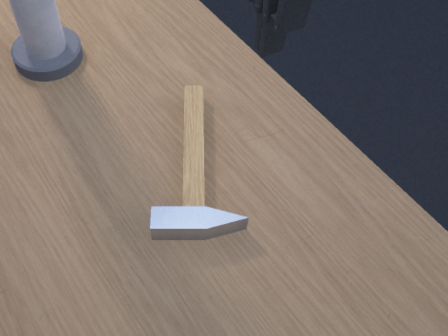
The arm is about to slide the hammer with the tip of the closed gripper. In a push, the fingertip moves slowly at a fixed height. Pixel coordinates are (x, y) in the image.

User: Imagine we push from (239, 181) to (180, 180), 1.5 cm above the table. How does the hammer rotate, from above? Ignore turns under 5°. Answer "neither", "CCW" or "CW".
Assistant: CCW
